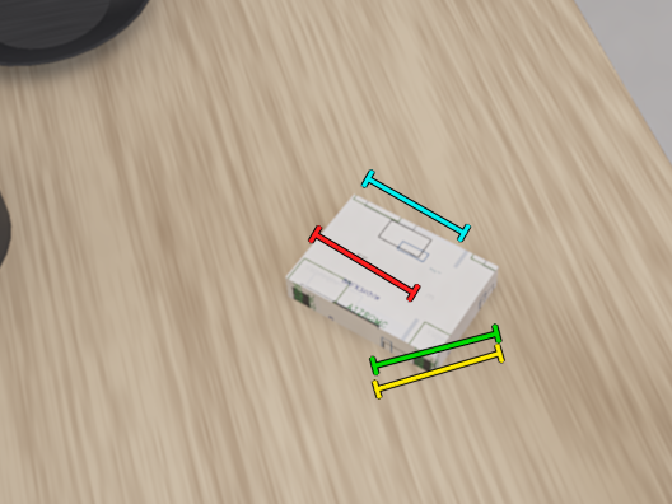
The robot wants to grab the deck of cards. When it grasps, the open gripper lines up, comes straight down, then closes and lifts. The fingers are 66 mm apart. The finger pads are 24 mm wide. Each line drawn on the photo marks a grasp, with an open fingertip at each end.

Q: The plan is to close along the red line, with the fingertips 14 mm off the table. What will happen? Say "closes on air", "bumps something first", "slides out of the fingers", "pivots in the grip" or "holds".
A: bumps something first
